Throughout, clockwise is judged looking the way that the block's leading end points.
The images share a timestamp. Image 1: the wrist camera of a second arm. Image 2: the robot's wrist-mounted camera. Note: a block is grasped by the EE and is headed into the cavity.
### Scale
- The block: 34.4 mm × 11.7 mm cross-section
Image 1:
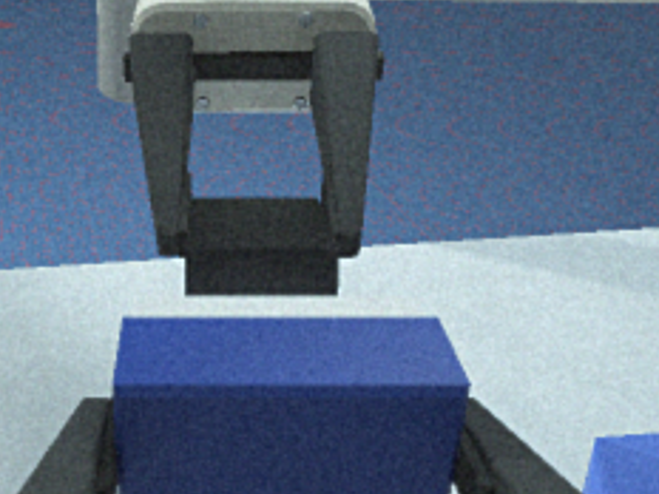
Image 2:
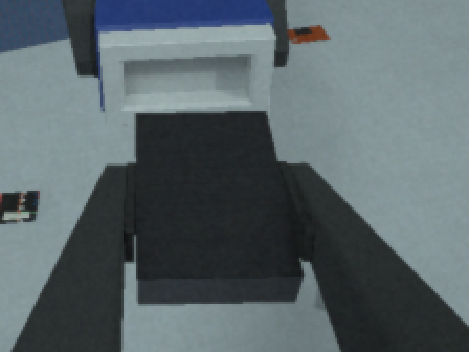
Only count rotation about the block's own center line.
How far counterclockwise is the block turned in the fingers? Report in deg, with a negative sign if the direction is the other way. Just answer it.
0
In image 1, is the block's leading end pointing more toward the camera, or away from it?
toward
